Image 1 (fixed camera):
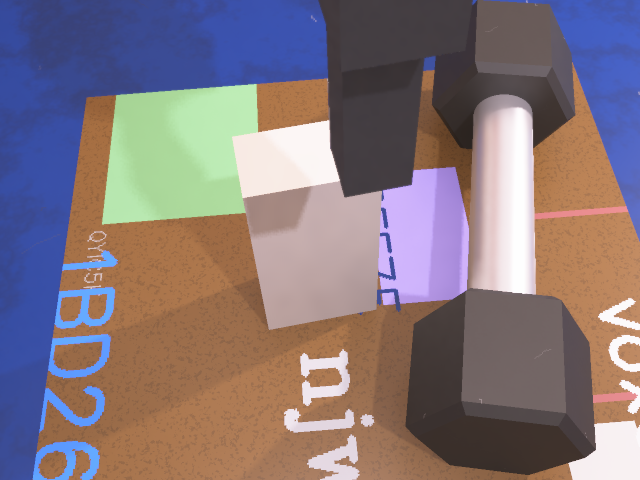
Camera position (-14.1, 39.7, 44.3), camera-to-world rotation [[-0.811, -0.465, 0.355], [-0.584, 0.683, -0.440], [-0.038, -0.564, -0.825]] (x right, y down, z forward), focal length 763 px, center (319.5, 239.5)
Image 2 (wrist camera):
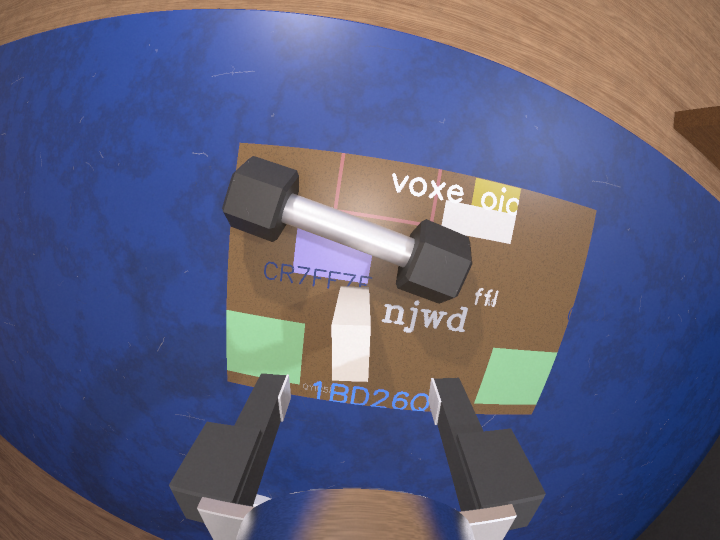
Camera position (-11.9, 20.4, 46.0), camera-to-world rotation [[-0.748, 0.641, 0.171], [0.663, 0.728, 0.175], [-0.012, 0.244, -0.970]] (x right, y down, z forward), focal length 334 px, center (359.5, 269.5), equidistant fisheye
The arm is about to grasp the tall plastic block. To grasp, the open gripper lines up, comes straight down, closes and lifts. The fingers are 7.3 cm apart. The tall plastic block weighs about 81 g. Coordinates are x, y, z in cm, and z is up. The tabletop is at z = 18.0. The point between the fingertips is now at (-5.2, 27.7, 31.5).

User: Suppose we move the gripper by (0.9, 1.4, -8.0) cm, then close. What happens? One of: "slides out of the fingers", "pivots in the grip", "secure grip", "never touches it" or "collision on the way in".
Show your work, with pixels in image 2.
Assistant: Open fingertips: (316, 346) and (413, 348)
Their height above the table: 5.6 cm
Way in: clear.
The fingers overlap it by 2.8 cm from their tips.
Width at the pads: 2.7 cm
Once gripped, the pads press on it head-on.
Weight: about 81 g
Center of mass: (352, 328), 0.9 cm horizontally from the middle of where it's gripped
The pads can hold that.
Answer: secure grip

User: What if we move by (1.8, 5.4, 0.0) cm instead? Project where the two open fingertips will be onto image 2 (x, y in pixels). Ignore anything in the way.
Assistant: (335, 457) and (455, 455)

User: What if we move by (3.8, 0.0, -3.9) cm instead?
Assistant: (263, 382) and (373, 388)

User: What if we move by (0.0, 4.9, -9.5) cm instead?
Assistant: (356, 359) and (444, 359)

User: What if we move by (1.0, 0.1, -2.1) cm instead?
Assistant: (287, 375) and (411, 379)

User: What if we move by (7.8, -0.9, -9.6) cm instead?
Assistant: (245, 363) and (328, 369)

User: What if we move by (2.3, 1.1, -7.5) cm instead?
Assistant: (299, 356) and (396, 359)

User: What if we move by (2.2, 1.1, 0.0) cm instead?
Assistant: (279, 418) and (410, 422)

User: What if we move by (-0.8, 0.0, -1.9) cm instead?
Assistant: (306, 360) and (434, 362)
